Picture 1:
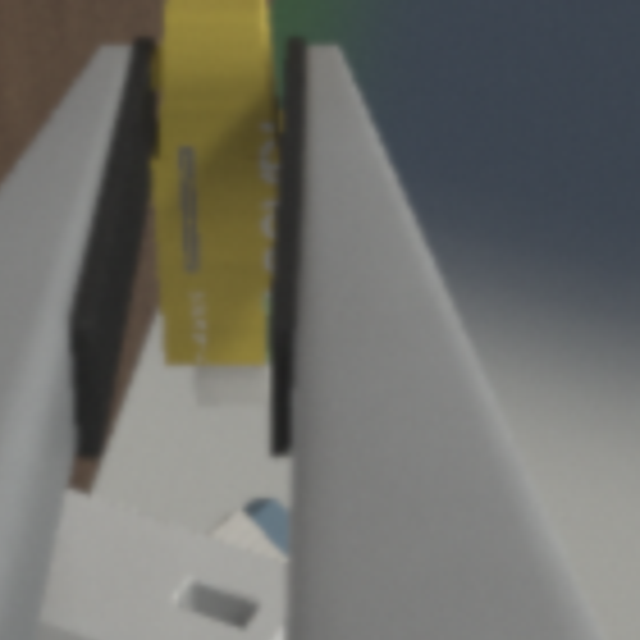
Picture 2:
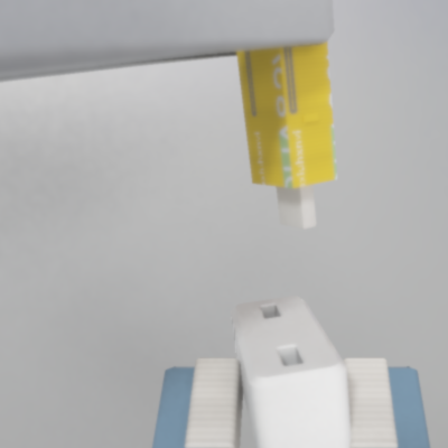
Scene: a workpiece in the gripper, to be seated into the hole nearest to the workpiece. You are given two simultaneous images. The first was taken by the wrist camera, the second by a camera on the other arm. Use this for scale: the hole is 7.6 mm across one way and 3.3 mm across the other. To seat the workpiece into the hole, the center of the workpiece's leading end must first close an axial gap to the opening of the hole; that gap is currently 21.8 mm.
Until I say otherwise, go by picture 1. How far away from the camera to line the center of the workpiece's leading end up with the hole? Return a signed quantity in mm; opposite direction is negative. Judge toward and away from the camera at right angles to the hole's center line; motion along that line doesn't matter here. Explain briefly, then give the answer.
Picture 1: tip at (232, 397), hole at (216, 601)
Picture 2: tip at (297, 225), hole at (290, 354)
Let g be the gap along the axis, d the offset away from picture 1's camera, and s the offset to the right in picture 1
s ≈ 2.0 mm
In picture 1 it looks 17.1 mm out along the axis: 0.71 g + 0.71 d - 0.01 s = 17.1
In picture 2 it looks 3.2 mm across the axis (right is positive): 0.8 d + 0.59 s = 3.2
Solving: g = 21.6 mm, d = 2.5 mm
=> -2.5
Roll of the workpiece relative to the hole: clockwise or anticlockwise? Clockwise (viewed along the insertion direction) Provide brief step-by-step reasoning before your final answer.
Across its tip, its midline runs from (196, 397) to (269, 396)
Matched to the hole, that would run from (201, 388) to (265, 406)
So it's rolled about 24° anticlockwise
=> Anticlockwise
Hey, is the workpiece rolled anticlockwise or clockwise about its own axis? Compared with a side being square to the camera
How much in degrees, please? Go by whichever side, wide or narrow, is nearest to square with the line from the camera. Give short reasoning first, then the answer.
Across its tip, its midline runs from (196, 397) to (269, 396)
Square to the camera, that would run from (196, 400) to (269, 394)
So it's rolled about 5° clockwise
=> 5° clockwise
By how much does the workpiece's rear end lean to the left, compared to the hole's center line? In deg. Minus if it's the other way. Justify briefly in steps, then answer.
Tip at (232, 397)
30 mm back along its center line: (219, 114)
If it were straight, that would be at (226, 114)
The difference has a component of 6.2 px to the left
At about 11.61 px/mm, that's 6.2 / 11.61 = 0.5 mm
Its rear end leans asin(0.5 / 30) = 1° that way, so its tip points to the right
=> 1
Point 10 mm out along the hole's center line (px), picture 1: (214, 519)
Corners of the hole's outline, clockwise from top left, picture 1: (189, 577), (260, 602), (244, 627), (173, 601)
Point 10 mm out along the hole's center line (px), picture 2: (284, 298)
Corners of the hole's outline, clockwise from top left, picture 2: (277, 347), (295, 344), (304, 362), (284, 365)
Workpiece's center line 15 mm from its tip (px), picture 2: (288, 124)
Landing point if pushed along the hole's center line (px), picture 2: (309, 353)
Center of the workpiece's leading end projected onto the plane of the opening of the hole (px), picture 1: (237, 580)
